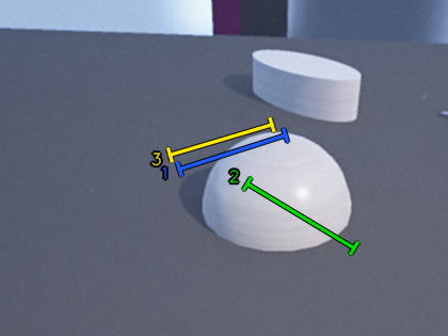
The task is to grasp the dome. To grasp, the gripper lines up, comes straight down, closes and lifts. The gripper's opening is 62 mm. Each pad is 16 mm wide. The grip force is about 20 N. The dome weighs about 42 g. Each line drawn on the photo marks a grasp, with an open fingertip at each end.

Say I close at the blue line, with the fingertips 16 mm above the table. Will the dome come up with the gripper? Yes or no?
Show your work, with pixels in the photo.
Open fingertips: (179, 169) and (285, 135)
Way in: clear.
The fingers overlap it by 7 mm from their tips.
They only catch its edge, so the first finger pushes it aside.
Answer: No
